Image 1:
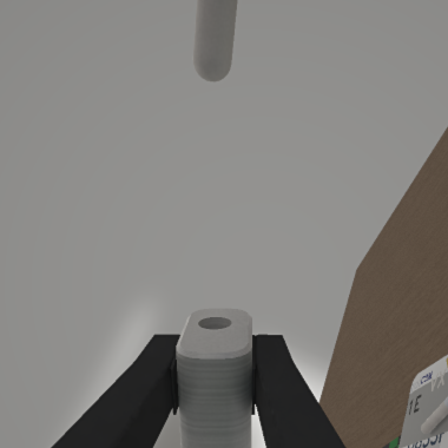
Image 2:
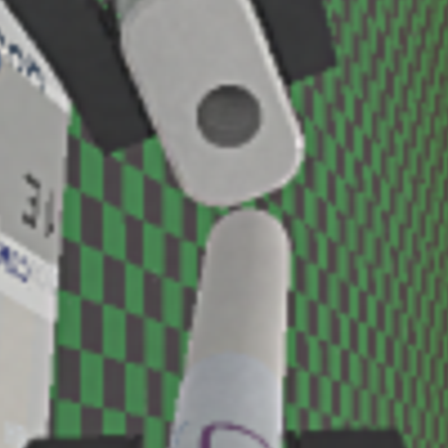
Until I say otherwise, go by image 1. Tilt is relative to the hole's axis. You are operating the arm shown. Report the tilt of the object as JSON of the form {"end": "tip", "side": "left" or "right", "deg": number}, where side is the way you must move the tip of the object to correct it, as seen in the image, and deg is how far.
{"end": "tip", "side": "right", "deg": 6}
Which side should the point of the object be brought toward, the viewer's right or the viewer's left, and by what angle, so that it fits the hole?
The viewer's right, 6°
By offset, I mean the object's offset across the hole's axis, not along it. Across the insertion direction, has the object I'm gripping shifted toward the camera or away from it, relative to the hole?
It has shifted toward the camera.
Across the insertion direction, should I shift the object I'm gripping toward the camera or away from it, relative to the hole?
I should shift it away from the camera.
